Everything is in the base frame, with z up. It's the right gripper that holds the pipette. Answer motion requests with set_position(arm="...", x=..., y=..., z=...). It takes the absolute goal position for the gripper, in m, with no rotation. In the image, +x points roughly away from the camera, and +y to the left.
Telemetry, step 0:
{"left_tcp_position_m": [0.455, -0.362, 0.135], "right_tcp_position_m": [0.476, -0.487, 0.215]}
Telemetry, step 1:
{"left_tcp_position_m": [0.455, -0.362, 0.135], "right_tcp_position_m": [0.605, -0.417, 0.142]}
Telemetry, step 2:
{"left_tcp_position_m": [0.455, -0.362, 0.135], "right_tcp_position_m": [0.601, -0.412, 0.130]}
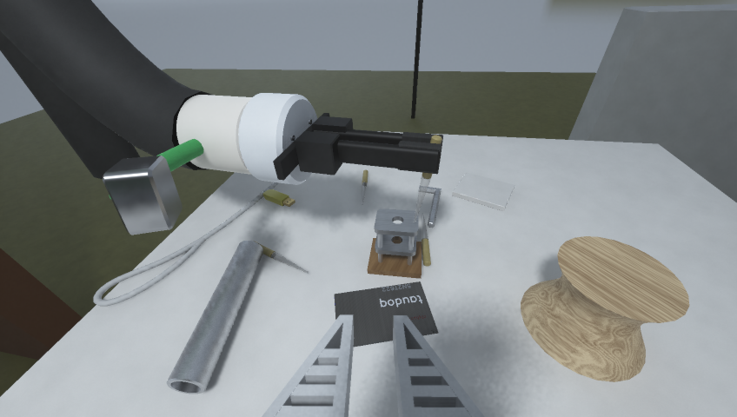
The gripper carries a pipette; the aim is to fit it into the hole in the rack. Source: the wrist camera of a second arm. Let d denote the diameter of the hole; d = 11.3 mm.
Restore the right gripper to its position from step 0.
set_position(arm="right", x=0.476, y=-0.487, z=0.215)
